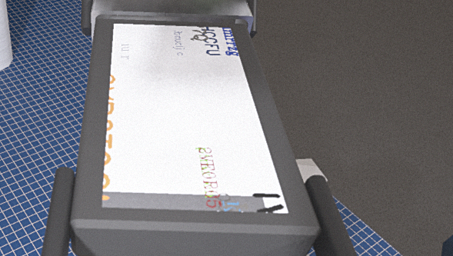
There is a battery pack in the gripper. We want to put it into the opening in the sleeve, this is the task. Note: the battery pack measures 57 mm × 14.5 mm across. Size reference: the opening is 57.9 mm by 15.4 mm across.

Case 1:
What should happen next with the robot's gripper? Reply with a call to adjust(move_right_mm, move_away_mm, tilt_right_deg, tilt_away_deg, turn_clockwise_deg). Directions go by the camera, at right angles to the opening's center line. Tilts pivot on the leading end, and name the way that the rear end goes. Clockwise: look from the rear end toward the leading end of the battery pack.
adjust(0.4, 0.1, 0, 0, 0)
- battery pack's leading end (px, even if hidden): (169, 37)
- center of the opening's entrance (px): (170, 35)
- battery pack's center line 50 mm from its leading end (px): (178, 119)
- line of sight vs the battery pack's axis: 29°
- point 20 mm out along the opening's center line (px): (173, 64)
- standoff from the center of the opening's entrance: 1 mm
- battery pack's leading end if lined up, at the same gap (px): (170, 37)
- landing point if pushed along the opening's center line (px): (169, 35)
